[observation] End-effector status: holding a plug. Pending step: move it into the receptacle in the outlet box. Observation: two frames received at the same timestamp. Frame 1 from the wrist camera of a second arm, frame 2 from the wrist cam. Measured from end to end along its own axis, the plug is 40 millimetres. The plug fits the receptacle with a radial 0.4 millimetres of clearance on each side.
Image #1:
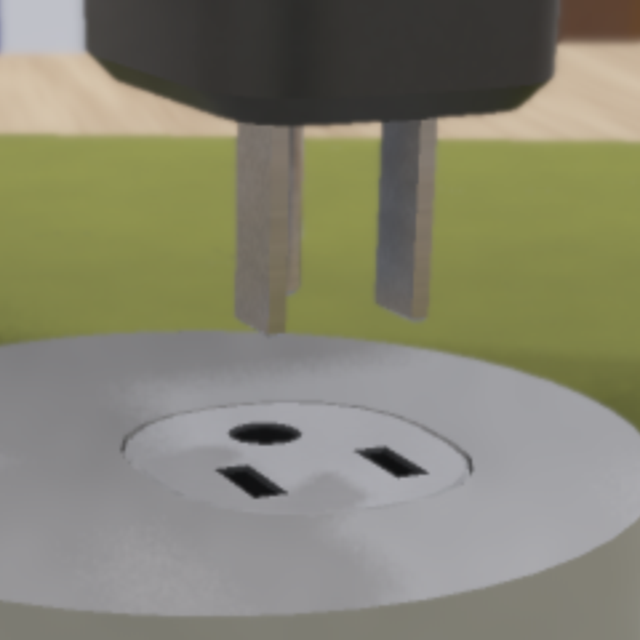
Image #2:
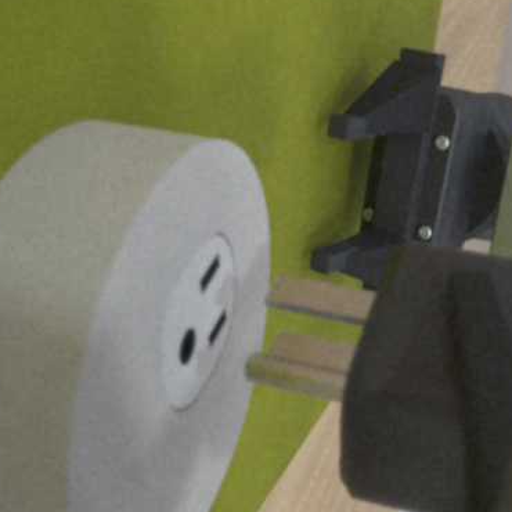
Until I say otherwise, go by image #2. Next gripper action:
Move the plug 0.8 mm up in the image and 3.2 mm away from the camera. Then push it straight in.
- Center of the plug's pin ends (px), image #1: x=303, y=307
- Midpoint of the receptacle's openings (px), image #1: x=294, y=453
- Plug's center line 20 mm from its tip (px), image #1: x=309, y=56
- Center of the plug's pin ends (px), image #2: x=261, y=339
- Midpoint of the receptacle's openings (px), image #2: x=202, y=321
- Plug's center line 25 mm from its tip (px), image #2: x=416, y=373
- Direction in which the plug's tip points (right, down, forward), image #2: [-0.96, -0.19, 0.22]
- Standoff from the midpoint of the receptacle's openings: 11.6 mm
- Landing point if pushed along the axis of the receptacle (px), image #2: x=194, y=325
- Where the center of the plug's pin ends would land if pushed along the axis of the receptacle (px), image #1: x=299, y=441
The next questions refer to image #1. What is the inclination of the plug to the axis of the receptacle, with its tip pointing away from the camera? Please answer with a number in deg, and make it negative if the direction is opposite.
0.0
